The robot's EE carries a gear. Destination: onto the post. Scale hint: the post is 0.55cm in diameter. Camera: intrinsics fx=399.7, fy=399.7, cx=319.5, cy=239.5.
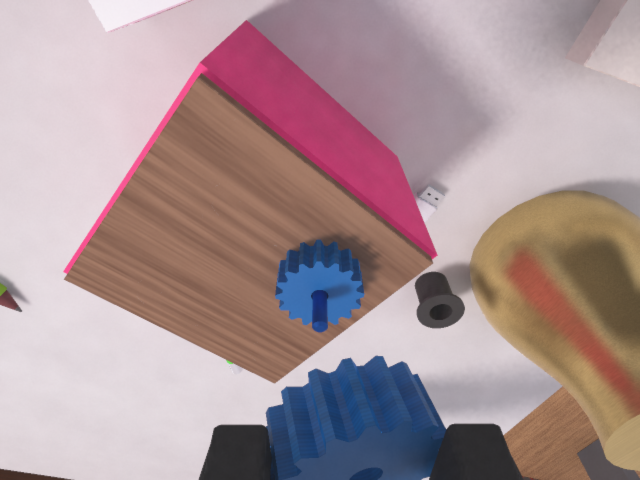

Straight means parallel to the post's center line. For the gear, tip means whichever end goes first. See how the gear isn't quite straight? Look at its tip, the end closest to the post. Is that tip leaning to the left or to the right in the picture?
Left
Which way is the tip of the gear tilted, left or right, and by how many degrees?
Left, 13 degrees
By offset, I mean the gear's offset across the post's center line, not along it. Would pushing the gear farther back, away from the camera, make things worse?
No
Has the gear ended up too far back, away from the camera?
No
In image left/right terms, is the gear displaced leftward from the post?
No
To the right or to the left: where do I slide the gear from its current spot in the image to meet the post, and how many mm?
To the left, 6 mm
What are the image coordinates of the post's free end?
(320, 329)
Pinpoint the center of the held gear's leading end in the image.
(344, 410)
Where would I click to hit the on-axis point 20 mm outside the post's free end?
(320, 379)
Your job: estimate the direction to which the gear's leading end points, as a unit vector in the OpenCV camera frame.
[-0.23, -0.56, 0.79]
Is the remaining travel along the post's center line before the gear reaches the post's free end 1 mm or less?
no
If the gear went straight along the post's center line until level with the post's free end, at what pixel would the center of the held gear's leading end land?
(335, 265)
